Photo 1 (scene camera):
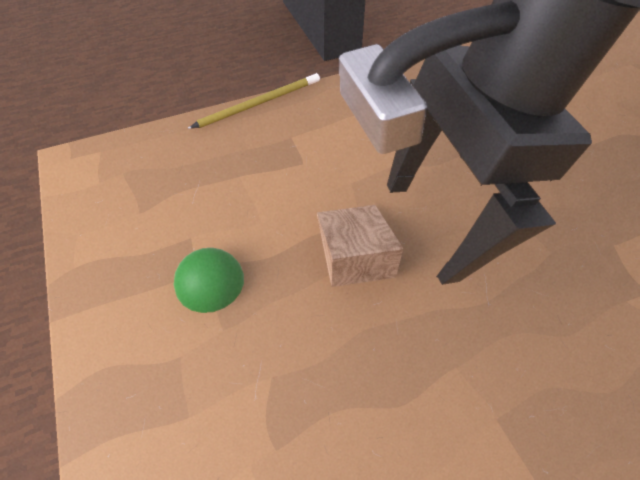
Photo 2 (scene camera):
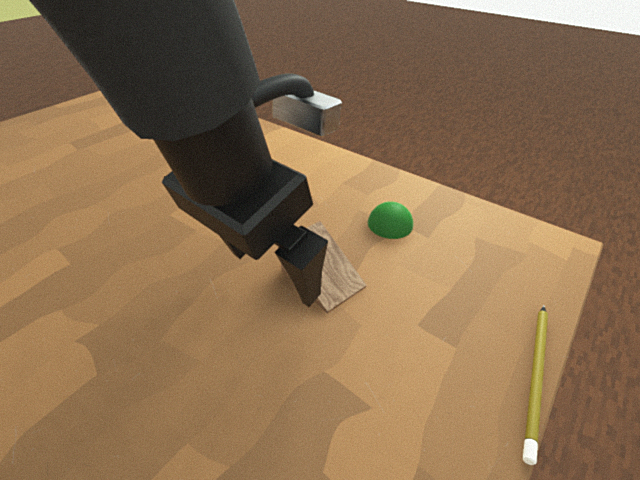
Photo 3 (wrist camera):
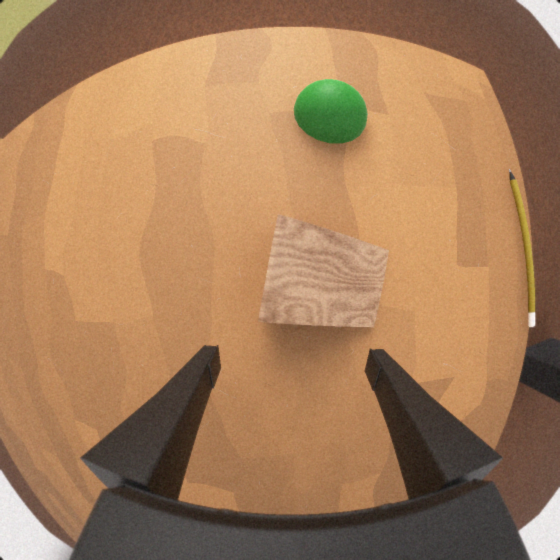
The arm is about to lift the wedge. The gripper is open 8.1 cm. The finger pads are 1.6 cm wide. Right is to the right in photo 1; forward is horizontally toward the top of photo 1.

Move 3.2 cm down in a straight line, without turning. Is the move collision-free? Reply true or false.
false
